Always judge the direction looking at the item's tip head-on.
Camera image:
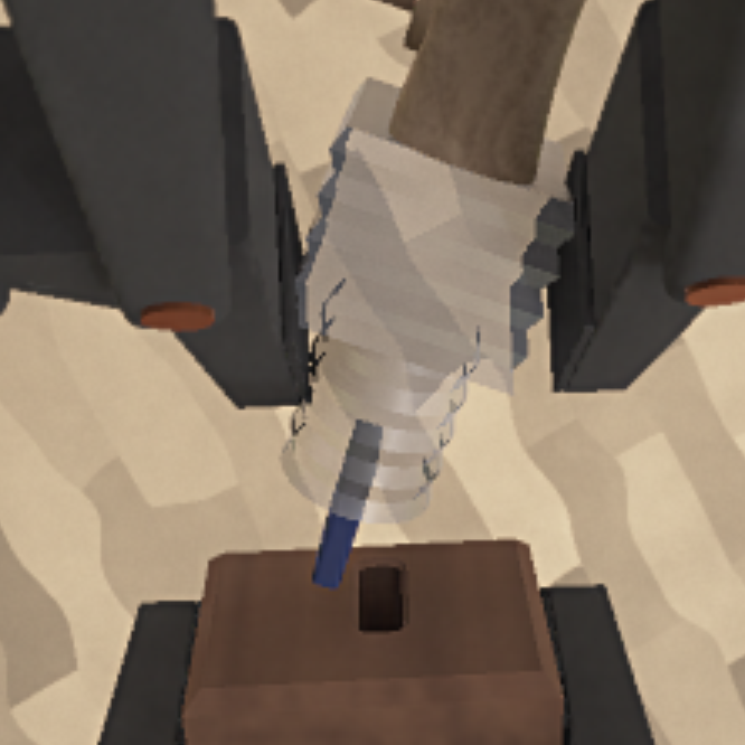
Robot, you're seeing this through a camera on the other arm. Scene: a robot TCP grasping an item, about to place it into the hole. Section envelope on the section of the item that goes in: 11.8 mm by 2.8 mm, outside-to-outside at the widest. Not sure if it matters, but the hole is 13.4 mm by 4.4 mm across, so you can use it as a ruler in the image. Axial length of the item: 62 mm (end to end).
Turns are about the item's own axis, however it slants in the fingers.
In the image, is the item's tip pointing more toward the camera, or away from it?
Away
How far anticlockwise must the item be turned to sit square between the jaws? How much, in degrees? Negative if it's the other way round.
-5
